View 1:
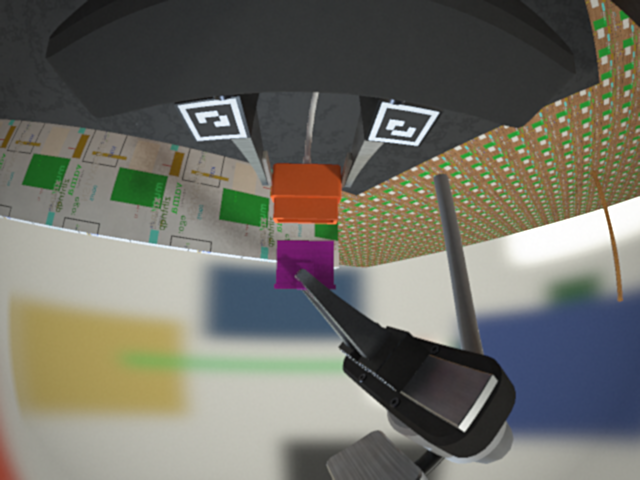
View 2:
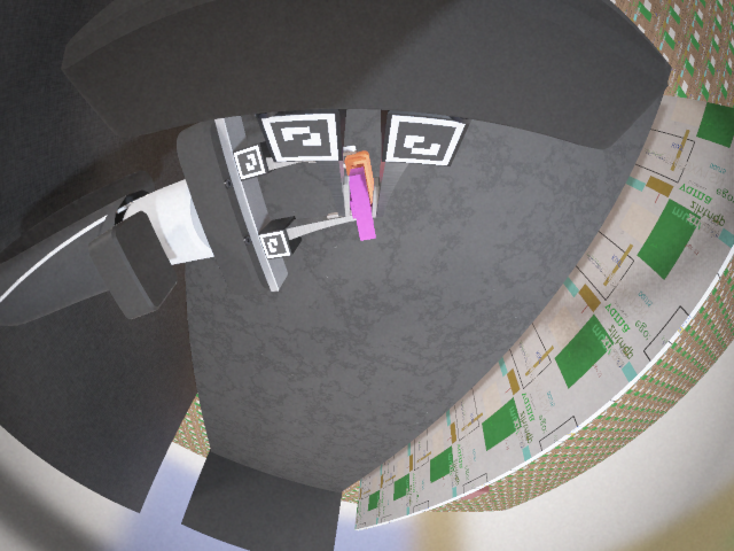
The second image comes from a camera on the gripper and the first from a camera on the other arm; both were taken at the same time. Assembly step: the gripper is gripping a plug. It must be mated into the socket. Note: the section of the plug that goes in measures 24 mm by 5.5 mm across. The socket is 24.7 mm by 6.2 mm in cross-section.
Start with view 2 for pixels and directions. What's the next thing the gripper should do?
It's lined up and straight, so push it straight in.

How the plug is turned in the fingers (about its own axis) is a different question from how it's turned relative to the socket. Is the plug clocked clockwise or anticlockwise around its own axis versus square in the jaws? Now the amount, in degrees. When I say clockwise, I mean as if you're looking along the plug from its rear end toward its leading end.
Anticlockwise, 12 deg
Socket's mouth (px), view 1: (305, 221)
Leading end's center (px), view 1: (305, 241)
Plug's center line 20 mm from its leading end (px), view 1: (305, 288)
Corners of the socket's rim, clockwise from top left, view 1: (276, 218), (334, 219), (333, 223), (278, 222)
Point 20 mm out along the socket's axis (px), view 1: (305, 267)
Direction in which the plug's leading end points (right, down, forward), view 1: [0.01, -0.99, 0.15]
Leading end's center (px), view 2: (362, 194)
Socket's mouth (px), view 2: (361, 189)
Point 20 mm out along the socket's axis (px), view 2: (361, 201)
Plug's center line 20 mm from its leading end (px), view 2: (362, 208)
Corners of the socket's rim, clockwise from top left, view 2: (350, 165), (363, 163), (372, 213), (360, 215)
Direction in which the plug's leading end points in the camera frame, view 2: [-0.02, -0.51, 0.86]
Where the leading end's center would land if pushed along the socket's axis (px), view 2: (362, 189)
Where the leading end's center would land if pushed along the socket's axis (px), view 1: (305, 221)
